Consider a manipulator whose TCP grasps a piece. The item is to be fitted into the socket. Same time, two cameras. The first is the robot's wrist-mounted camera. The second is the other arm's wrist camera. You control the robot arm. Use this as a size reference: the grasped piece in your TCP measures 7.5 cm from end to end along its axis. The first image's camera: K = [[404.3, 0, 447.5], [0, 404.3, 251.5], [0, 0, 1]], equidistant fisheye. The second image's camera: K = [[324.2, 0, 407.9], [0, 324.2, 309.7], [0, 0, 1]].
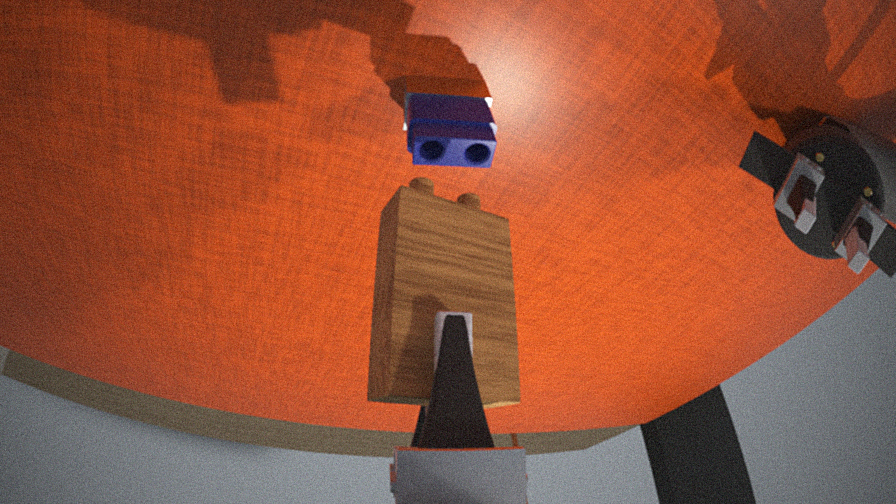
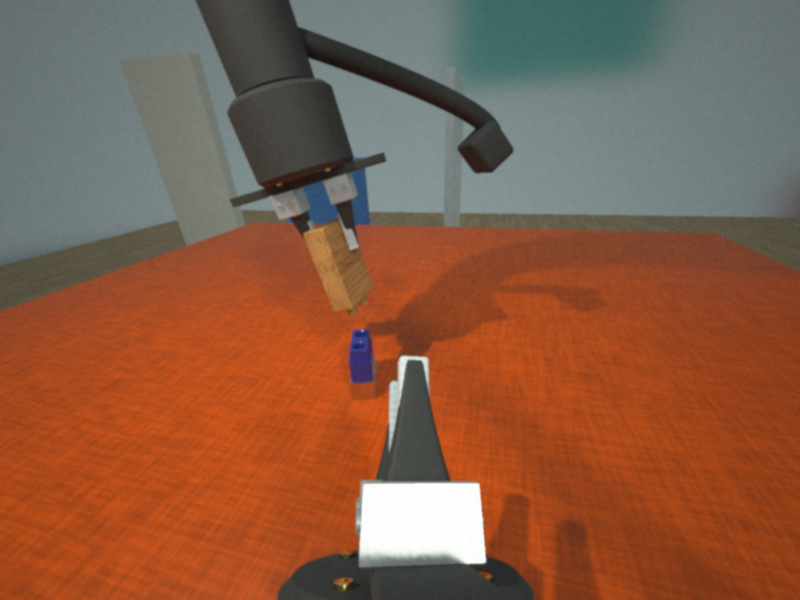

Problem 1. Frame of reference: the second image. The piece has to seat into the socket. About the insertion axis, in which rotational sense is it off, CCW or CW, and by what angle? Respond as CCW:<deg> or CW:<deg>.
CW:21

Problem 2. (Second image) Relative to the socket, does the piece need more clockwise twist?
No.

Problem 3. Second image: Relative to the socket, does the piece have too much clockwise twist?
Yes.

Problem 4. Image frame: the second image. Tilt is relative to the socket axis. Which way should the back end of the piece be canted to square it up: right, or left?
It should be canted right.

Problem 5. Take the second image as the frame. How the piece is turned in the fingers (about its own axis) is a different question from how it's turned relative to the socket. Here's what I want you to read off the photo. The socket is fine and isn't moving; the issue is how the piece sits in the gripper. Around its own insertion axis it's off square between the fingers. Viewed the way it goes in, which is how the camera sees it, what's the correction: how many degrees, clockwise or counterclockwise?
21 degrees counterclockwise

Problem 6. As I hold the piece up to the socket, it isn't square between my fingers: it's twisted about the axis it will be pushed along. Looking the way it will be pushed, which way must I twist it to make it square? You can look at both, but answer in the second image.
Counterclockwise

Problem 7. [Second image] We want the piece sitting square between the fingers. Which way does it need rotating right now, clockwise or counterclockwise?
It needs rotating counterclockwise, by 21°.

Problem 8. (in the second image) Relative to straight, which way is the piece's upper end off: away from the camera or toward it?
Its upper end is off away from the camera.

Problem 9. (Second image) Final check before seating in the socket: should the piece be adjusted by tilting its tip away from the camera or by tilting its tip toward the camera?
It should be adjusted by tilting its tip 5° away from the camera.

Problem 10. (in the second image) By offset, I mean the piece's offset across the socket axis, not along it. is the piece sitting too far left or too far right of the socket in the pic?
too far right

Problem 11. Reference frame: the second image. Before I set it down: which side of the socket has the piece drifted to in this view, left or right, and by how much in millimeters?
Right, 2.5 millimeters

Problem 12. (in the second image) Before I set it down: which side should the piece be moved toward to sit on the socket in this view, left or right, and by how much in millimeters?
Left, 2.5 millimeters

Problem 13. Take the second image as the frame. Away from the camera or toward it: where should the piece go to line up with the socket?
Toward it

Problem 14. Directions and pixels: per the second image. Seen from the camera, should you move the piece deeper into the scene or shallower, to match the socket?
Shallower
